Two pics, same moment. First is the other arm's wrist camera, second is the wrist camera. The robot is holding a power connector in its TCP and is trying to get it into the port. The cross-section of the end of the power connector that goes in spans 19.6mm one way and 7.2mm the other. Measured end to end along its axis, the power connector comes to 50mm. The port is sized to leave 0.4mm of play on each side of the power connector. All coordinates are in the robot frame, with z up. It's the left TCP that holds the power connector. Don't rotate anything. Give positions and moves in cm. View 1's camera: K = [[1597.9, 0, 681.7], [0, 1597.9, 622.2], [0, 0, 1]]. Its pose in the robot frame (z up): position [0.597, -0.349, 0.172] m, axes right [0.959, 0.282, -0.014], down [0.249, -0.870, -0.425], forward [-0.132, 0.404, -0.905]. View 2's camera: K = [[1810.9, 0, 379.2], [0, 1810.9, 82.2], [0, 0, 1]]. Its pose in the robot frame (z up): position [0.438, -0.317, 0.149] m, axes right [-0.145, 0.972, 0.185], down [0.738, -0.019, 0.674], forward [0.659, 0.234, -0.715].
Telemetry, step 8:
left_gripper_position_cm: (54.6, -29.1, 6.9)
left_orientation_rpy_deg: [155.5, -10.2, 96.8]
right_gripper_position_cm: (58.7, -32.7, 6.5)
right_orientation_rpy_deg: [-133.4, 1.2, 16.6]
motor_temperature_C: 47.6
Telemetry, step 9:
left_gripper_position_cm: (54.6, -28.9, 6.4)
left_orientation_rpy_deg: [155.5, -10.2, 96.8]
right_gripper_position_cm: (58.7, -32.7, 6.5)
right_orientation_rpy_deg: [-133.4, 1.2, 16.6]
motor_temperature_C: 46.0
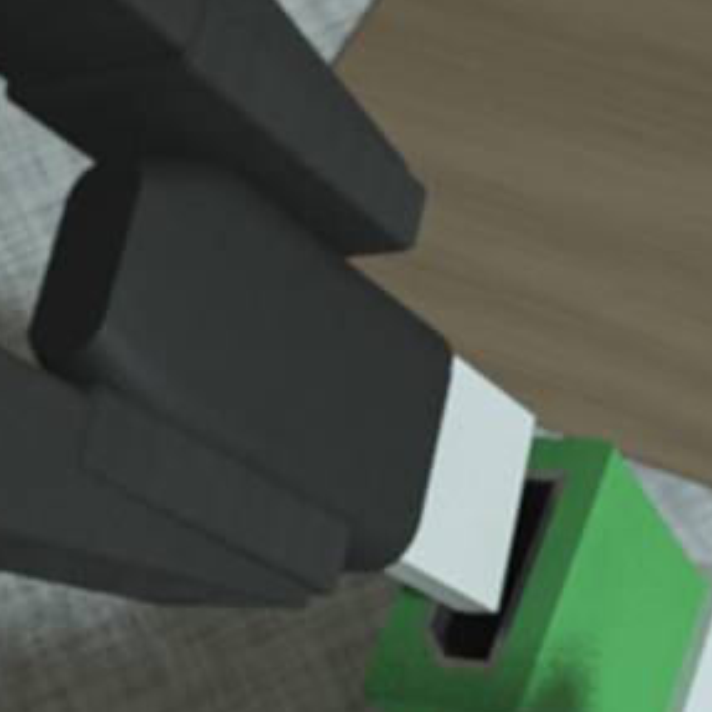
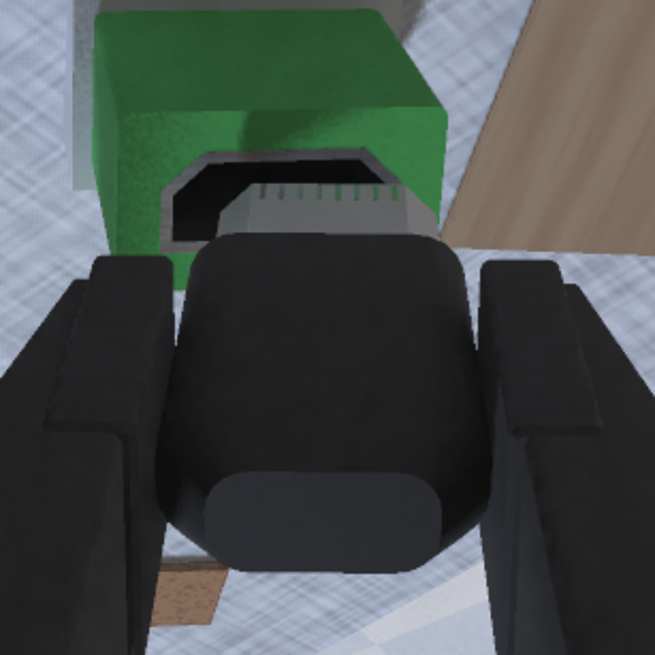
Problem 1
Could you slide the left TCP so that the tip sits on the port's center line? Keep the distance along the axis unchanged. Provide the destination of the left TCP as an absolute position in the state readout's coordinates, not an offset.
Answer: (54.6, -29.3, 6.4)
